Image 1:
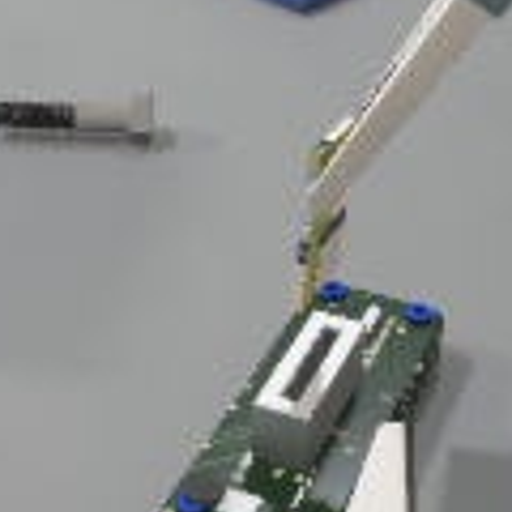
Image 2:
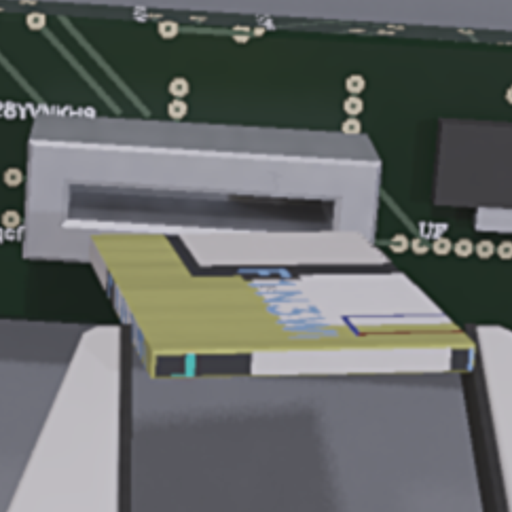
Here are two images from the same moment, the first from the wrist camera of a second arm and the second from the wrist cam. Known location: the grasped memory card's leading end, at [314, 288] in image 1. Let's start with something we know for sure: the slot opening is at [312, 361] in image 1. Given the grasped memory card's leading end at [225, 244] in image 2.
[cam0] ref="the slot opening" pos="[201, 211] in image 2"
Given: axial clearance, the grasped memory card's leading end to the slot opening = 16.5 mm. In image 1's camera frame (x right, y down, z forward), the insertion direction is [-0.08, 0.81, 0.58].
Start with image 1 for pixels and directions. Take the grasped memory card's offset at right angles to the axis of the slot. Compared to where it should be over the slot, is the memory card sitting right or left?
left
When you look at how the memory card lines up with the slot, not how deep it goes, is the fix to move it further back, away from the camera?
No
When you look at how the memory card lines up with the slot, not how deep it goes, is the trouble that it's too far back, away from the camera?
Yes
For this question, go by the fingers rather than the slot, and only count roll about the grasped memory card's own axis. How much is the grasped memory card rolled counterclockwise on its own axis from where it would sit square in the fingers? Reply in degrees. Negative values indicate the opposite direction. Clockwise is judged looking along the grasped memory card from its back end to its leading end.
-2
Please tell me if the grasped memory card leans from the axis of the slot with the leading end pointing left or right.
Left
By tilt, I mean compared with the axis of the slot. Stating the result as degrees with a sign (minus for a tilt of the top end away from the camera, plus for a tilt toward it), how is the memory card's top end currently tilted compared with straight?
-9°
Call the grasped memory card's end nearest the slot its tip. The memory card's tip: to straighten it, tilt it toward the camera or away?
Away, by 9°.
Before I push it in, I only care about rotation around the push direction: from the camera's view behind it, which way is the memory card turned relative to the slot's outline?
Counterclockwise
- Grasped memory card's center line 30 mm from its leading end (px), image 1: [334, 143]
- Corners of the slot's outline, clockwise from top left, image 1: [326, 324], [342, 329], [297, 400], [280, 396]
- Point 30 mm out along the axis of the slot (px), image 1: [321, 235]
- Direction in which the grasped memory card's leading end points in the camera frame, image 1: [-0.14, 0.89, 0.44]
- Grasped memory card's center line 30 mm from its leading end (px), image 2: [309, 353]
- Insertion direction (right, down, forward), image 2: [0.00, -0.21, 0.98]
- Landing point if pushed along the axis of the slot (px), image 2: [218, 200]
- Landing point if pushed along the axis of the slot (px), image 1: [309, 355]
